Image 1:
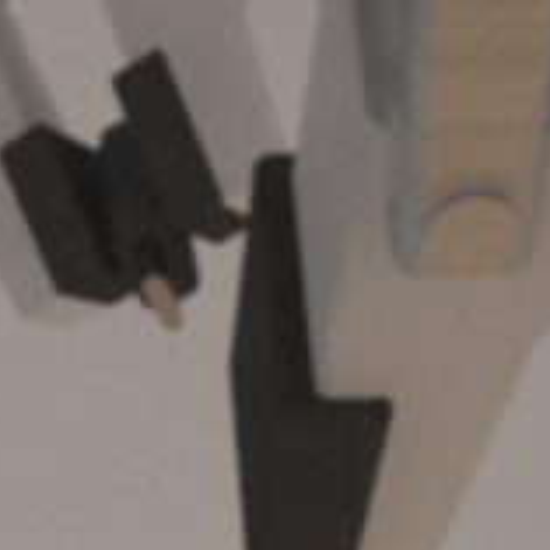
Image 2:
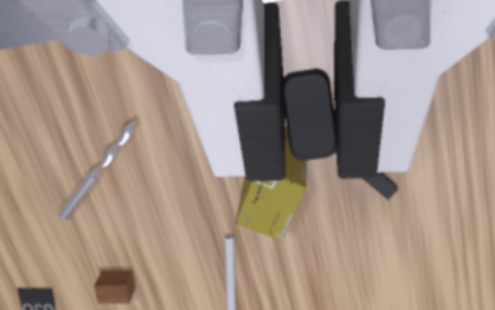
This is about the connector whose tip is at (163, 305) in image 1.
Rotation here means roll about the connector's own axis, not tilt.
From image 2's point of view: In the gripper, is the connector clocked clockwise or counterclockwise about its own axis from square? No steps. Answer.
counterclockwise
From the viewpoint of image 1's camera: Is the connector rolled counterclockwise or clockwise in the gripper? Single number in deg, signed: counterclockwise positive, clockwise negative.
-6
